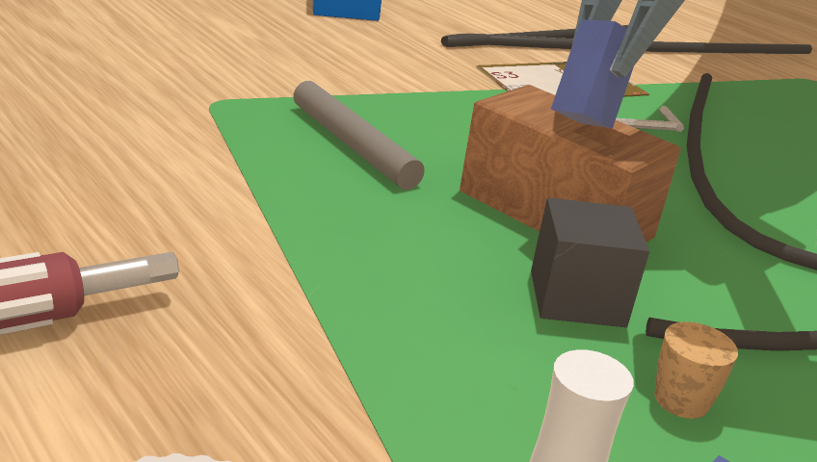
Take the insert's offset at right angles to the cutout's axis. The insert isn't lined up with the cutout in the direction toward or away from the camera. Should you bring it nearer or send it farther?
Farther
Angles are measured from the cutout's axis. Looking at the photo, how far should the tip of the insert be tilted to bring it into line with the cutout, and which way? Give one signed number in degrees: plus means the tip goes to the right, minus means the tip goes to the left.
5.4°
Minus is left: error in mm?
-8.9 mm
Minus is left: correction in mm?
8.9 mm
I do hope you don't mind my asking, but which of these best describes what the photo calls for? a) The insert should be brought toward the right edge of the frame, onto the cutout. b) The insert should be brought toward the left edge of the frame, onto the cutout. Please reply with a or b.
a
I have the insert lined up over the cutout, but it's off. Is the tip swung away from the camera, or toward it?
Toward the camera.
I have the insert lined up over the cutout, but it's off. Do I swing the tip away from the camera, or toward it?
Away from the camera.
